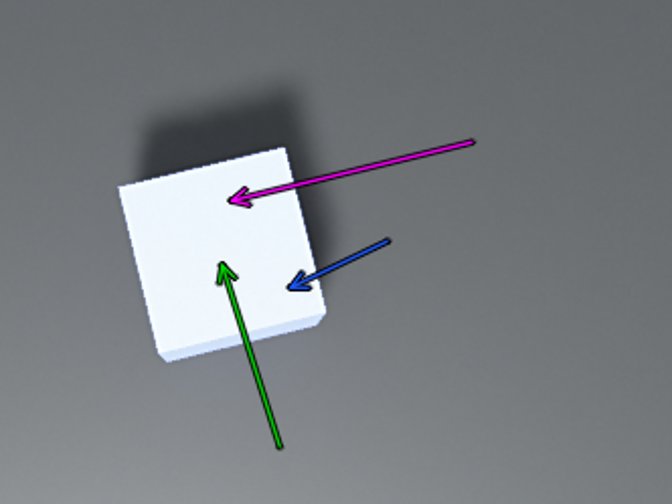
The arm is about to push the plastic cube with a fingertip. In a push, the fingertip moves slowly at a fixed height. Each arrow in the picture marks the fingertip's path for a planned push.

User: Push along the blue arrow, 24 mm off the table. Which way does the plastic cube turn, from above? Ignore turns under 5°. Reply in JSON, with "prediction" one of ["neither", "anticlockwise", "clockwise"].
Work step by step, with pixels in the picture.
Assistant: The push goes from (387, 241) to (290, 287).
In the picture, it goes mostly left.
The center of mass is at (222, 260).
The push's line passes below the center of mass.
Pushing left, below the center of mass, turns it clockwise.
Answer: {"prediction": "clockwise"}
